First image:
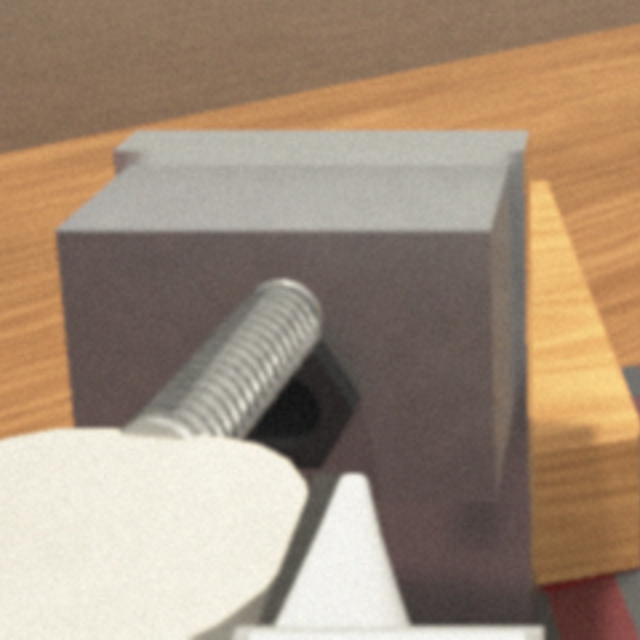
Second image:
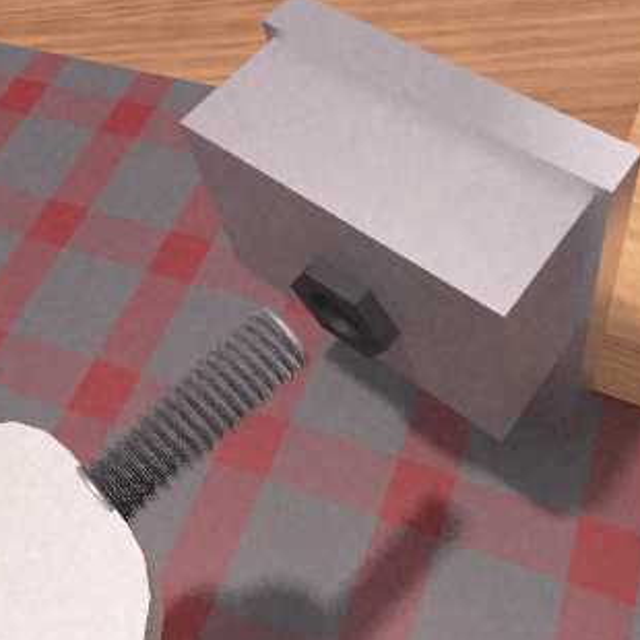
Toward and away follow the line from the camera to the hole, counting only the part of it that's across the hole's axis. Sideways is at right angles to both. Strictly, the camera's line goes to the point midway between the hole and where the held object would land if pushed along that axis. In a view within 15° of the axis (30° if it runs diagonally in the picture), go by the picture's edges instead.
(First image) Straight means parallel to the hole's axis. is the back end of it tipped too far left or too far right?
left
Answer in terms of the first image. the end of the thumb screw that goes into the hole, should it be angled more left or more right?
left
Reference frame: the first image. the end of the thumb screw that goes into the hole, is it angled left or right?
right
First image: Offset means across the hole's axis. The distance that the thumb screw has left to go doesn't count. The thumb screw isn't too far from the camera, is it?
No, it isn't.
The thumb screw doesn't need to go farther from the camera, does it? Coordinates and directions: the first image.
Yes, it does.
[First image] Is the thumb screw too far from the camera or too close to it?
Too close to the camera, by 21.5 mm.
